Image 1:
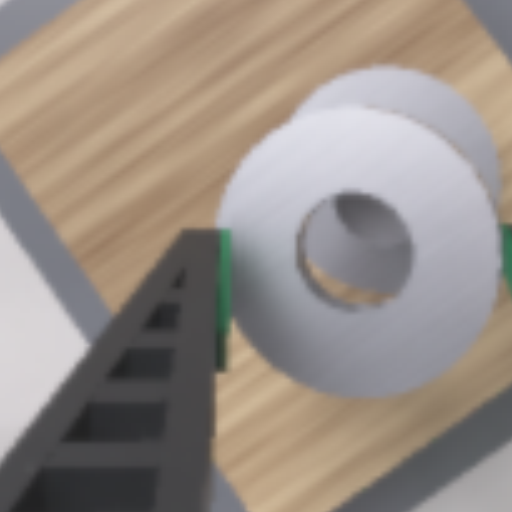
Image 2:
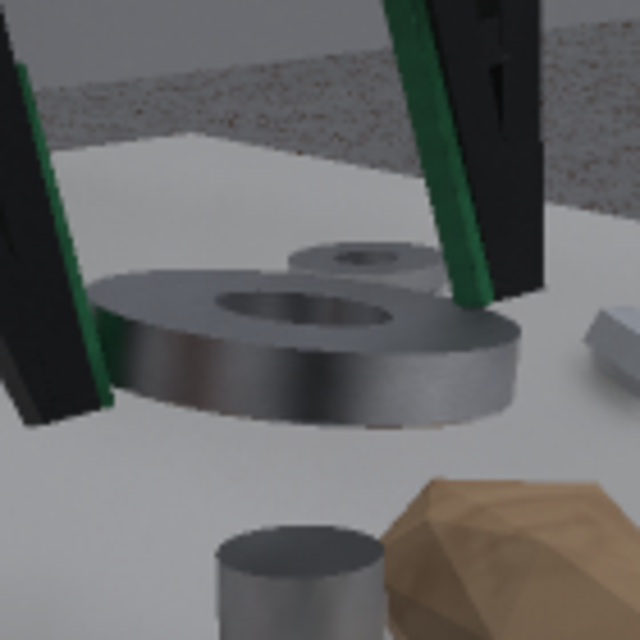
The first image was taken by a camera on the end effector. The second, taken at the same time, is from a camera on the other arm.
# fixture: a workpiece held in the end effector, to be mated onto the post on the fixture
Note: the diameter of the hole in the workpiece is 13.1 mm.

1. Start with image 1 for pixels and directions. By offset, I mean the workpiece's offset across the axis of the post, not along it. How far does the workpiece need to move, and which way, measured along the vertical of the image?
4.7 mm toward the top

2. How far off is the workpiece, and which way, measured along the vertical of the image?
4.7 mm toward the bottom

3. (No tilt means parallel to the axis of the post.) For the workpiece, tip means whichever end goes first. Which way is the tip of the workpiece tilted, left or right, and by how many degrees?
Right, 7 degrees

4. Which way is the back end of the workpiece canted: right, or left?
It's canted left.

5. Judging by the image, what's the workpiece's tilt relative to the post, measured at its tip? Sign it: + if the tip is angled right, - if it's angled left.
7°

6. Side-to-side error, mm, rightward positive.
-2.3 mm

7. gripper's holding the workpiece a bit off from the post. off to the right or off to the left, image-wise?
to the left
